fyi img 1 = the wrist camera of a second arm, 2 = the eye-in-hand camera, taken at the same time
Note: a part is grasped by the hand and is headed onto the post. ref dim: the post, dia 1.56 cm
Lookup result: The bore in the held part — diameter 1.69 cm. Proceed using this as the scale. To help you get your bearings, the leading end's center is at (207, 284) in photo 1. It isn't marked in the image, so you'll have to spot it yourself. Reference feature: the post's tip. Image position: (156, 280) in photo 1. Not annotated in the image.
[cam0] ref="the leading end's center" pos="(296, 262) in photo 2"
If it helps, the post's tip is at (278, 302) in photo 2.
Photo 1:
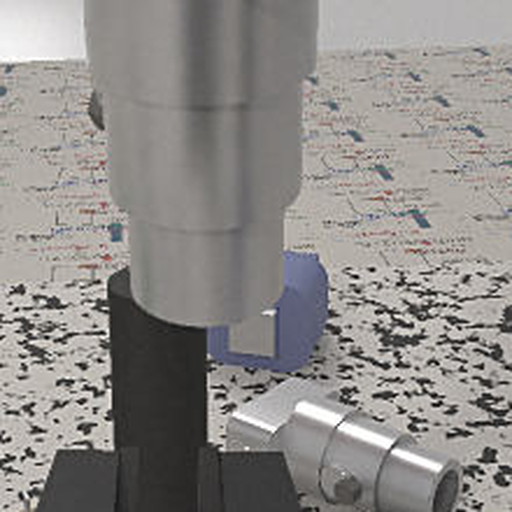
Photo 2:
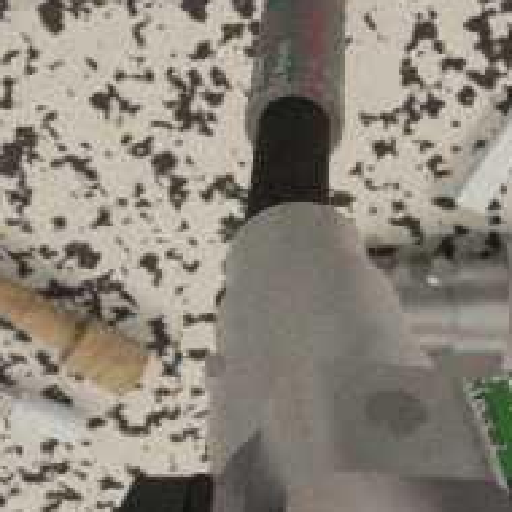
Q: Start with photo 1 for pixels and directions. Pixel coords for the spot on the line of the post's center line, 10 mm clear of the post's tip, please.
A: (154, 221)
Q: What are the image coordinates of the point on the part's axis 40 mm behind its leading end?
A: (201, 36)
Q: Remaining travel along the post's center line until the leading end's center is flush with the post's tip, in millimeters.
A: 2.4 mm
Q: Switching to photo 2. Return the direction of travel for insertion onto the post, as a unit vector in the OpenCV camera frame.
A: [0.00, -0.56, 0.83]
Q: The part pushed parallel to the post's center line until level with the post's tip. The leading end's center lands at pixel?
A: (296, 253)
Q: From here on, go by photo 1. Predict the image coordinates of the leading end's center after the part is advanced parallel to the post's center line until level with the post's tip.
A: (207, 299)
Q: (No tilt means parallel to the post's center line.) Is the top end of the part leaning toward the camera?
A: Yes
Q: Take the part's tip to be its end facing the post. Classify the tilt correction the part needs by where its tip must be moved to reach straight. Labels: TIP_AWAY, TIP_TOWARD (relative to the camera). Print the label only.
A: TIP_TOWARD
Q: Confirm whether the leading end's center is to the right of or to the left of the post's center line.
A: right
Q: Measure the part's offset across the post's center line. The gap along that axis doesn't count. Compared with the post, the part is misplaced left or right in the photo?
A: Right
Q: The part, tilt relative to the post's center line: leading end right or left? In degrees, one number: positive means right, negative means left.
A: +1
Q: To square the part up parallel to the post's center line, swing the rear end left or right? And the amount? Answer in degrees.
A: right, 1 degree
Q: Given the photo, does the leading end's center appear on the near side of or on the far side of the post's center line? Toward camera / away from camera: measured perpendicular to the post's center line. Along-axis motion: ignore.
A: near side
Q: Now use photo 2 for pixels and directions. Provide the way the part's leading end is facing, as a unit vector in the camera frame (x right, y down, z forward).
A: [-0.15, -0.50, 0.85]
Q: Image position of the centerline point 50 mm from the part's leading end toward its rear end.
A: (339, 482)
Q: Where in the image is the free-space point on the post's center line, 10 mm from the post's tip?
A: (275, 341)
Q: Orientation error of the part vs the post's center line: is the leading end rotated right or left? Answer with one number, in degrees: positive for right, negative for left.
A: -8
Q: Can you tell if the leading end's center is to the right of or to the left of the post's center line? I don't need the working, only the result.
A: right
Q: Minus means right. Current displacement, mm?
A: -2.4 mm
